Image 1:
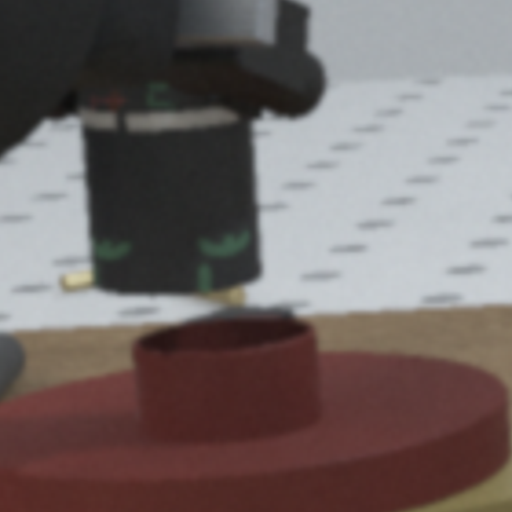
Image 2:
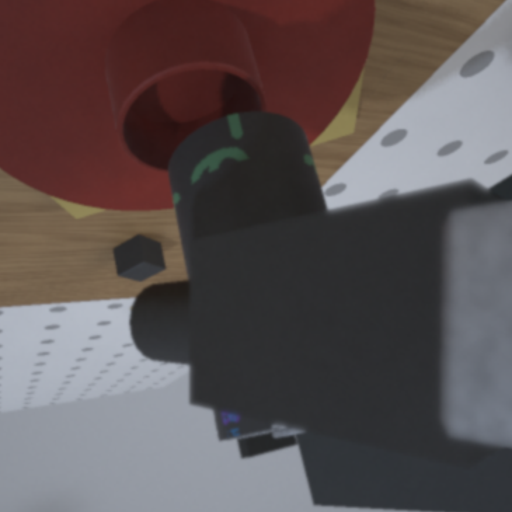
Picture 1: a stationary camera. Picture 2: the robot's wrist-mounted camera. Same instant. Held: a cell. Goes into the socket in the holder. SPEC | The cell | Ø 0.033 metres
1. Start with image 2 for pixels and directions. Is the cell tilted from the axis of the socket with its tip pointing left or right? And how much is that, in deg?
right, 1.2°

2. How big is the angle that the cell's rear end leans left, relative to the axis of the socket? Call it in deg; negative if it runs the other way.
1.2

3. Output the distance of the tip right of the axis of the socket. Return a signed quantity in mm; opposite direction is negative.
8

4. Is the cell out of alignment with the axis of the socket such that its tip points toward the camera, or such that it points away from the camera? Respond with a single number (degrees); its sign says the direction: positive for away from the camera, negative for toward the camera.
1.1
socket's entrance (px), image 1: (224, 334)
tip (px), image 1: (178, 281)
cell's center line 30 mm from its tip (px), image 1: (168, 130)
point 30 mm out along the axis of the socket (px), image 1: (210, 185)
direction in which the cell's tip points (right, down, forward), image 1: [0.02, 0.98, 0.21]
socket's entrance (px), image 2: (193, 127)
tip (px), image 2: (237, 163)
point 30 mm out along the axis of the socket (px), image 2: (220, 240)
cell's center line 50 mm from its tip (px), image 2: (287, 371)
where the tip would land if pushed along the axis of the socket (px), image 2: (226, 121)
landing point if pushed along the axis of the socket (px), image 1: (183, 340)

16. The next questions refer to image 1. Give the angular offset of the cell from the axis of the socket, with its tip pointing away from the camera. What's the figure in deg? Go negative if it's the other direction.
0.6
